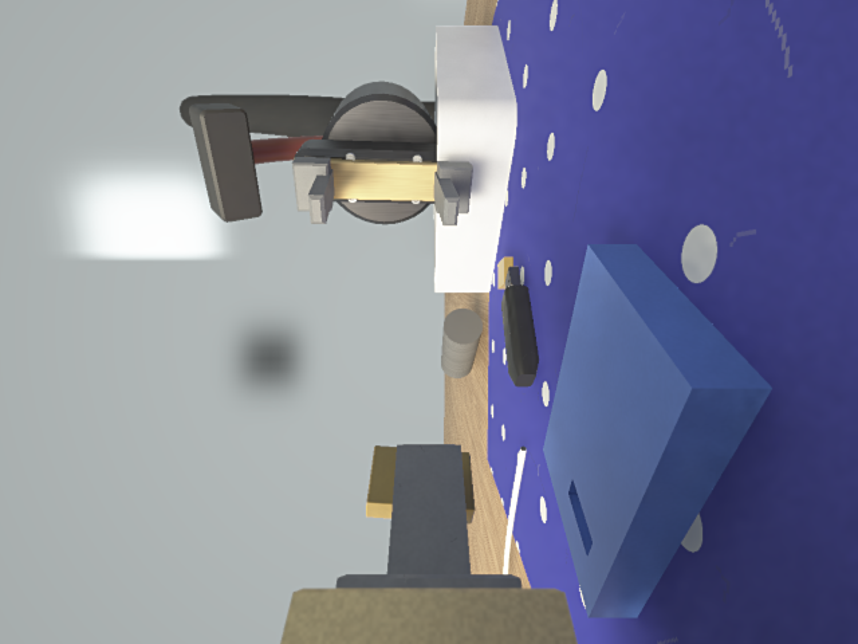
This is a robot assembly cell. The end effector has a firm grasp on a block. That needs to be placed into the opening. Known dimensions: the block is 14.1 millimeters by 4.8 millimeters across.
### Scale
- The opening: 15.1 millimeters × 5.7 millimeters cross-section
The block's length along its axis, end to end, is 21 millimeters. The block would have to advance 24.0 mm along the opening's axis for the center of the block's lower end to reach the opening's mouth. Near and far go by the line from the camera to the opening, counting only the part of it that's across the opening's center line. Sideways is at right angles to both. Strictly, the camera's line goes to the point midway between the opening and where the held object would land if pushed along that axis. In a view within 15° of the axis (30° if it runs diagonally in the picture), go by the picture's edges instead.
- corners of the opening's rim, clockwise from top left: (572, 478), (593, 542), (587, 557), (568, 493)
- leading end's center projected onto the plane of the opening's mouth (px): (586, 486)
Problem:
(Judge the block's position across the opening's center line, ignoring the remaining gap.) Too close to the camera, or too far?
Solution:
Too close.
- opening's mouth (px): (579, 515)
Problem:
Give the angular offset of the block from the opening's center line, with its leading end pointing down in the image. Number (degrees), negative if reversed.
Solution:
4
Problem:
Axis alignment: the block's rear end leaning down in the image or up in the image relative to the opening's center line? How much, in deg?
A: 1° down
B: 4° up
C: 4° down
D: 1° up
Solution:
B
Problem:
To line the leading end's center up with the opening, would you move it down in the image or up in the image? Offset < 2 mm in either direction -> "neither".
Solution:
down
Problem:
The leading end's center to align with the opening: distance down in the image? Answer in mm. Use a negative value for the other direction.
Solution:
5.8
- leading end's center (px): (470, 486)
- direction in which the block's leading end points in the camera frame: [0.99, 0.09, 0.05]
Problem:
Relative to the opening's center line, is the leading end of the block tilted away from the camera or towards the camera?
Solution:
away
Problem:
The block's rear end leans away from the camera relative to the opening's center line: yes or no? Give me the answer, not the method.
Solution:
no
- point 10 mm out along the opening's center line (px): (533, 515)
